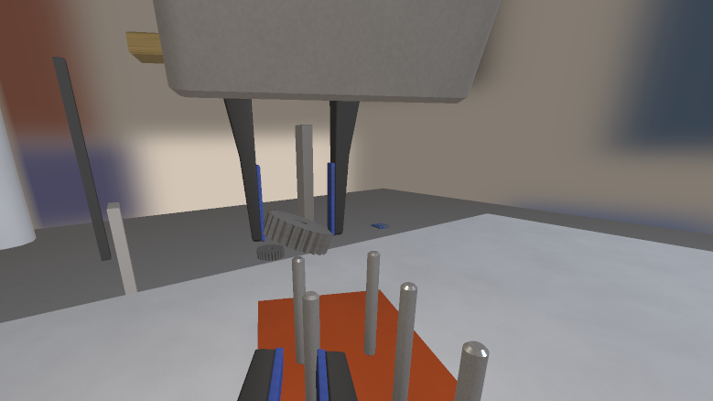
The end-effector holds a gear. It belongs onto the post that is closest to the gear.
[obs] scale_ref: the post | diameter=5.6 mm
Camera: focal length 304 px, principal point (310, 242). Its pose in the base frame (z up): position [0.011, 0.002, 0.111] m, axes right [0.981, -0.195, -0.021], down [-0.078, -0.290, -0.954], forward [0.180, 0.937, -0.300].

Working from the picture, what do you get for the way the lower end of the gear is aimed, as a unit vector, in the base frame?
[-0.37, -0.01, -0.93]
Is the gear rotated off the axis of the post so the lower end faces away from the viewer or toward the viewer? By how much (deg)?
4 degrees toward
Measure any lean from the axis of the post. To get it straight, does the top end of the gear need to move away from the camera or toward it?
Toward
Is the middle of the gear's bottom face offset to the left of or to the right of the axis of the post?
Left
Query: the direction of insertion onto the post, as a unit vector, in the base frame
[0.00, 0.00, -1.00]
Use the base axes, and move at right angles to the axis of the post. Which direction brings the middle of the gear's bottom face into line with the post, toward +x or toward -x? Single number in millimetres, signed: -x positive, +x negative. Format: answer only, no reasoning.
-1.3
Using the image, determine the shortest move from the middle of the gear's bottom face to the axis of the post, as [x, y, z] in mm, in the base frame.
[1.3, -0.7, 0.0]
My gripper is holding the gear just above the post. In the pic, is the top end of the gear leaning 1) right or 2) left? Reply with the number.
1
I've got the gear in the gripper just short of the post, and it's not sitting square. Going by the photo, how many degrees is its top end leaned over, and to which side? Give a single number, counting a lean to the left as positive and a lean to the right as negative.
-21°
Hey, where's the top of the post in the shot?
(298, 257)
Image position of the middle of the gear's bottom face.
(294, 241)
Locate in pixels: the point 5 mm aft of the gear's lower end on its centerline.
(298, 230)
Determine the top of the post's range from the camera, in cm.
13.1 cm
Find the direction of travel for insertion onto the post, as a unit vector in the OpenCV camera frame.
[0.02, 0.95, 0.30]
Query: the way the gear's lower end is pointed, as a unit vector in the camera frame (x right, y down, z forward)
[-0.34, 0.92, 0.20]
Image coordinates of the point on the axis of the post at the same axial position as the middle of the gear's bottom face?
(297, 241)
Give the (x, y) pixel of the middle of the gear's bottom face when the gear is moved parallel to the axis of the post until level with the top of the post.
(294, 257)
